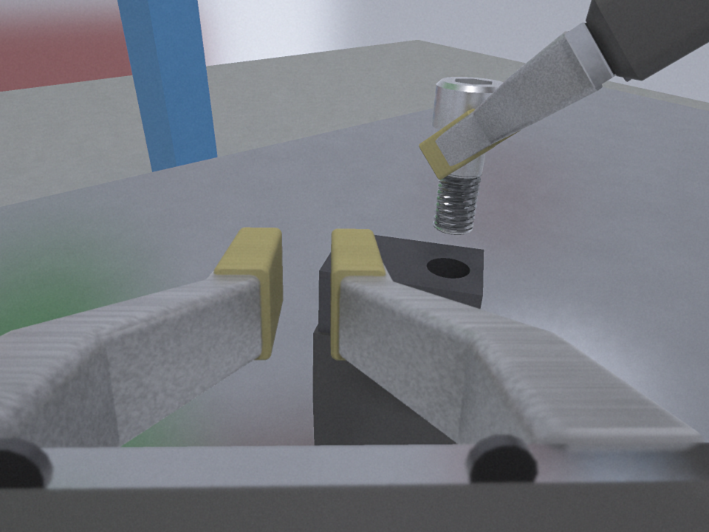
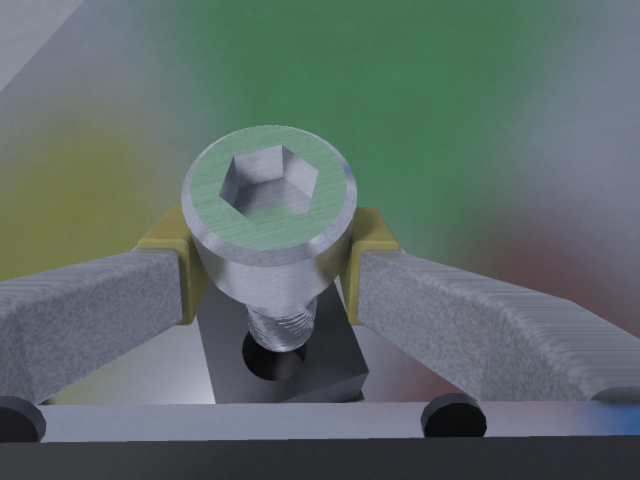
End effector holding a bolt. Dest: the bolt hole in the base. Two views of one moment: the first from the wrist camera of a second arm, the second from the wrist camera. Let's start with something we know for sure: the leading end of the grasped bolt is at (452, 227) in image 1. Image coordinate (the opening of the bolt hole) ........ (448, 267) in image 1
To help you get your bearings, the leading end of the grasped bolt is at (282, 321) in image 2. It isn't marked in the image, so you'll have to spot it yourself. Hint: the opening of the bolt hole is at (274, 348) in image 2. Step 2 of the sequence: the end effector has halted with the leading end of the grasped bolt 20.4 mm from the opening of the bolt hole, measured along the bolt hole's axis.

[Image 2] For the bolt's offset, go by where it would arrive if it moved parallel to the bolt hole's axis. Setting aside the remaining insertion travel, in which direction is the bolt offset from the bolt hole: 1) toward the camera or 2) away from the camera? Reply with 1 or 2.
2

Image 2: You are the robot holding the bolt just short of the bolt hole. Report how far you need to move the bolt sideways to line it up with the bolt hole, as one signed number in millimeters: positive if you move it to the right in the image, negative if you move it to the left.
-3 mm
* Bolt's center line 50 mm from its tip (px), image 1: (467, 122)
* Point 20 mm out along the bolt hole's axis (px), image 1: (453, 230)
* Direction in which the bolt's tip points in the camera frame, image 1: [-0.04, 0.88, 0.47]
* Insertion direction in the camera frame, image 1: [-0.04, 0.88, 0.47]
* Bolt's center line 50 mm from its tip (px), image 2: (274, 233)
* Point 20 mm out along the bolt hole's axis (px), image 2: (271, 327)
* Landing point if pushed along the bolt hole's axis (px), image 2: (284, 342)
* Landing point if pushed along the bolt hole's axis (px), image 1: (447, 264)

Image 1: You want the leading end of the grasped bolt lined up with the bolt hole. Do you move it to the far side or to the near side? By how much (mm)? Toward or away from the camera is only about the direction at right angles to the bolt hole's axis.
Near side, 4 mm

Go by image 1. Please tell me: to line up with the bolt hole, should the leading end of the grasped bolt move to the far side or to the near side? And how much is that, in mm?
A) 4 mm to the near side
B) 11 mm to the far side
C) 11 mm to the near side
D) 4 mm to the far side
A
